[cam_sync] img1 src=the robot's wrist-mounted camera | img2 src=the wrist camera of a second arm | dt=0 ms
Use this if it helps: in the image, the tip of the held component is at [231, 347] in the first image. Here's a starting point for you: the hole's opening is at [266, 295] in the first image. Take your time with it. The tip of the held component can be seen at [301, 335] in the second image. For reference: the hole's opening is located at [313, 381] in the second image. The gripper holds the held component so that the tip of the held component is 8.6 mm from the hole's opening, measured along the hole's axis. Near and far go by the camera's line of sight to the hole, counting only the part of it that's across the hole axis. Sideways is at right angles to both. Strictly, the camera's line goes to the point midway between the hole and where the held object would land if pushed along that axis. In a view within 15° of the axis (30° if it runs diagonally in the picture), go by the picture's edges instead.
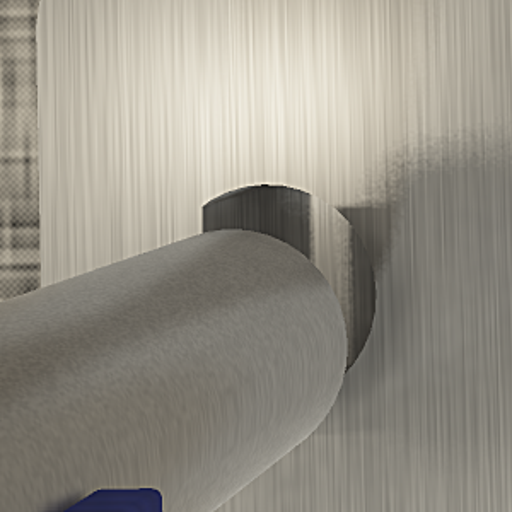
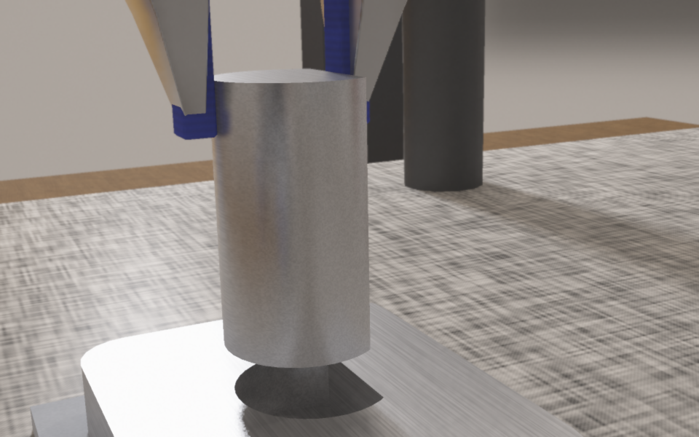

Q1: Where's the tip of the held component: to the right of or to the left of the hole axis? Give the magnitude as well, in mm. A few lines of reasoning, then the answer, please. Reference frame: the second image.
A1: Tip at [301, 335], hole at [313, 381]
Gap along the axis ≈ 8.6 mm
Pushed straight in, it lands at [303, 374]
Its miss has a component of 10.0 px left
Scale that way ≈ 4.84 px/mm
Offset = 10.0 / 4.84 = 2.1 mm
Final answer: Left, 2.1 mm
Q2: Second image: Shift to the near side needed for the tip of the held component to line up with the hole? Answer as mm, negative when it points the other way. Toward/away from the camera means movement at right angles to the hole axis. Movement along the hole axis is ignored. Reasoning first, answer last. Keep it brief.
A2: The second image: tip at [301, 335], hole at [313, 381]
The first image: tip at [231, 347], hole at [266, 295]
Let g be the gap along the axis, d the offset away from the second image's camera, and s the offset to the right in the second image
s ≈ -2.1 mm
In the second image it looks 9.4 mm out along the axis: 0.91 g + 0.42 d = 9.4
In the first image it looks 4.2 mm across the axis (down is positive): 0.68 d - 0.73 s = 4.2
Solving: g = 8.5 mm, d = 3.9 mm
Final answer: 3.9
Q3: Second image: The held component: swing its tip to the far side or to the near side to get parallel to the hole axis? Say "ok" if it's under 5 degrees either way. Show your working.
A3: If it were straight, the held component would be seen about 68° from end-on
It's seen about 68° from end-on
Its back end leans 68 - 68 = 0°
Final answer: ok
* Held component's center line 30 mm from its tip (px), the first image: [43, 449]
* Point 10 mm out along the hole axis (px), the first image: [220, 318]
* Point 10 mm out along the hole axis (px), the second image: [312, 336]
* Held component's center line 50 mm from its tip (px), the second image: [293, 92]
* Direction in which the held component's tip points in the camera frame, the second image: [0.02, 0.97, 0.24]
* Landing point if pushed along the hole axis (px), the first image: [269, 326]
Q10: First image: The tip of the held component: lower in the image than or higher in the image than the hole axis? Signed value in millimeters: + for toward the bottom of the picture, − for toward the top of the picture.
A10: 4.1
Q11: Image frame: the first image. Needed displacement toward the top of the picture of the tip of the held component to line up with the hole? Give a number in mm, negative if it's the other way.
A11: 4.1
